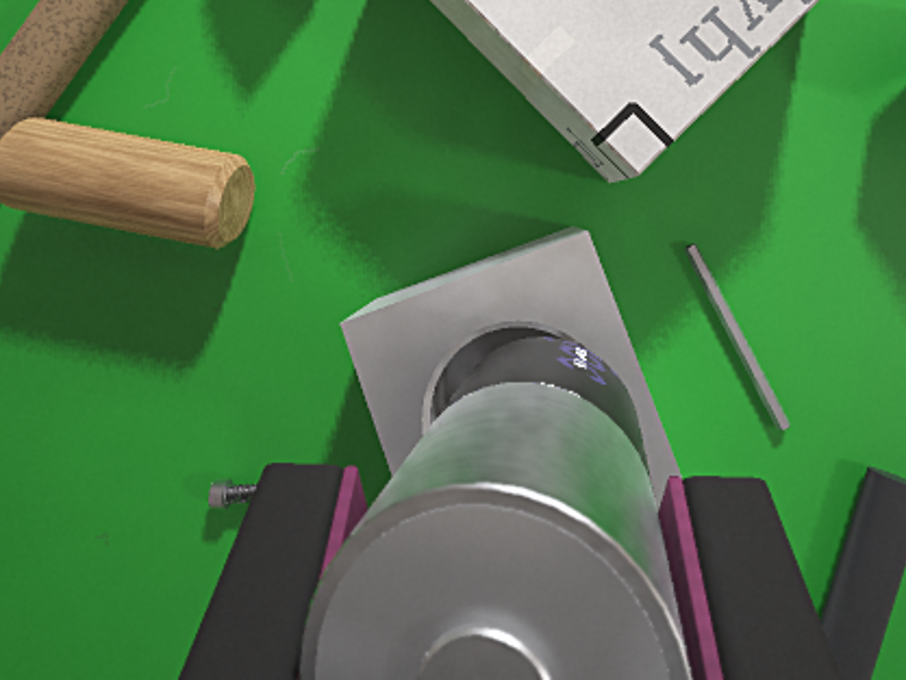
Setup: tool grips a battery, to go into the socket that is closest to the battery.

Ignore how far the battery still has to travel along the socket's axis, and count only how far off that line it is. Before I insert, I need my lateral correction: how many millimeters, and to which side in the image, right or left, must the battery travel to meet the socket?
4.3 mm, left

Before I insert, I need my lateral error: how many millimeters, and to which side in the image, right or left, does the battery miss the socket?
4.3 mm, right

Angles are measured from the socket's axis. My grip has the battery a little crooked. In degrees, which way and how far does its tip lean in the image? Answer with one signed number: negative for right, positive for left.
-7°
